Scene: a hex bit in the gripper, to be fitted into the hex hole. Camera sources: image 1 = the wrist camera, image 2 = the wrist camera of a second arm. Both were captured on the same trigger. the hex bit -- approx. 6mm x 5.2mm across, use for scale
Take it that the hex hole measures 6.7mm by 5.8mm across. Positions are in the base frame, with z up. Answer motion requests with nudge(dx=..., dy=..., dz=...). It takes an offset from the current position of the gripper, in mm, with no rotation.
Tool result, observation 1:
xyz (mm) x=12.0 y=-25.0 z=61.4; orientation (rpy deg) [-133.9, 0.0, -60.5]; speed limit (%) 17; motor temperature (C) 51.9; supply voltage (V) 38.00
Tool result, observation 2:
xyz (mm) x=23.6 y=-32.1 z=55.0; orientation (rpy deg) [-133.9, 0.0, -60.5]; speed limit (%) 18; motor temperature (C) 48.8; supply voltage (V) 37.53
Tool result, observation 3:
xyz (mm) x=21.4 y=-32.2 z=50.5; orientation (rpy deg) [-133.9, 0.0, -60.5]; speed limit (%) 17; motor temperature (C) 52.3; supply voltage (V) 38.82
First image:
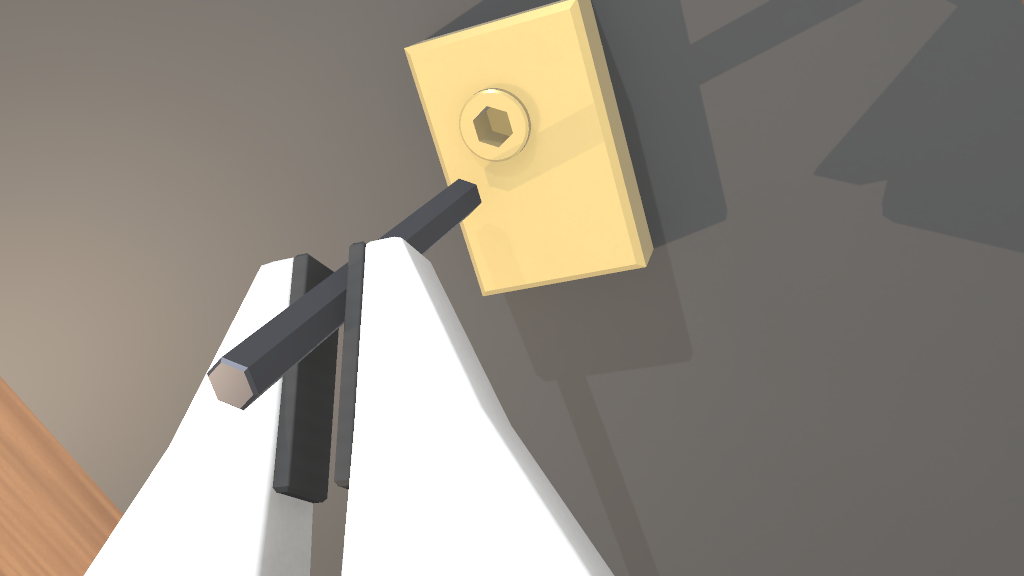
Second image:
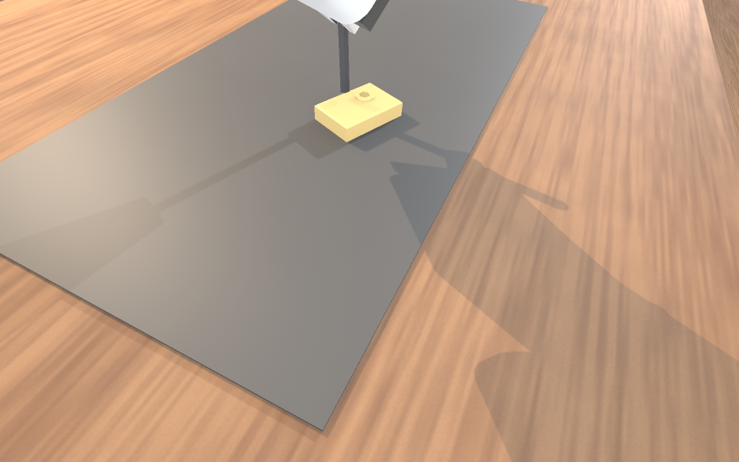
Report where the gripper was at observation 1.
x=12.0 y=-25.0 z=61.4

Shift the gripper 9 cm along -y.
nudge(dx=0.0, dy=-90.0, dz=0.0)
